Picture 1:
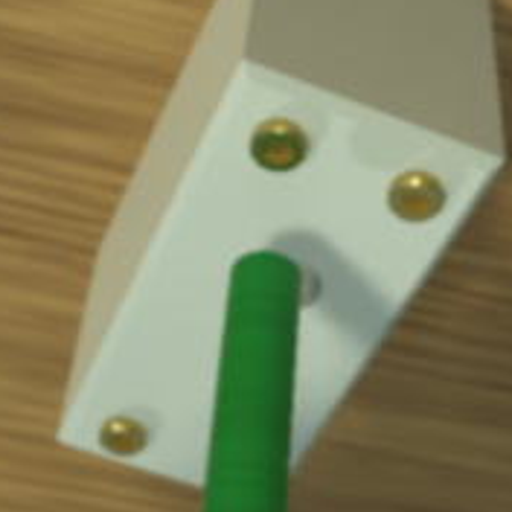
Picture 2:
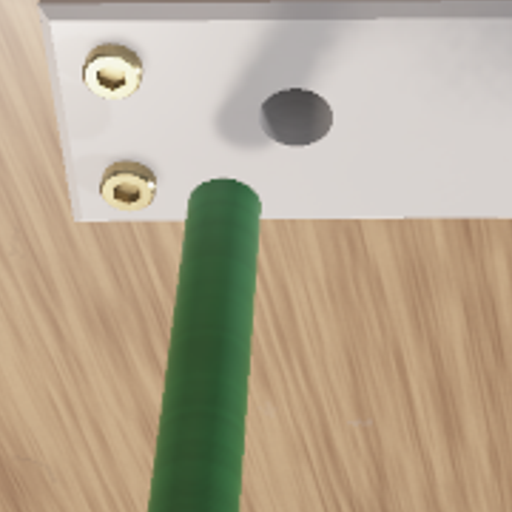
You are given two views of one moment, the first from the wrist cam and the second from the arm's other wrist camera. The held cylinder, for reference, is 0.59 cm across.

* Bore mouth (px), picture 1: x=287, y=286
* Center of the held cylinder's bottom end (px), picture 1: x=265, y=277
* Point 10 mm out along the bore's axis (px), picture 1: x=280, y=369
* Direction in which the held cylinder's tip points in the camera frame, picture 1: [-0.01, -0.59, 0.80]
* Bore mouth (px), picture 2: x=296, y=117
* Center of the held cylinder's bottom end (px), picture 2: x=224, y=205
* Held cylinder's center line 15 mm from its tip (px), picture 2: x=210, y=347
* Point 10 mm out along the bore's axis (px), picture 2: x=292, y=200
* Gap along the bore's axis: 6 mm
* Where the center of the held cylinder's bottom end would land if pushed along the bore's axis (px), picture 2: x=229, y=154
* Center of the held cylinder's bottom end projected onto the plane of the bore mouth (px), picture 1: x=270, y=227
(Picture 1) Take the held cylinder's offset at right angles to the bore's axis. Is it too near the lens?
Yes
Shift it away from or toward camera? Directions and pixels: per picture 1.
Away
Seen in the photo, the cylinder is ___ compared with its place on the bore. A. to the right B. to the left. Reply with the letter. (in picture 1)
B
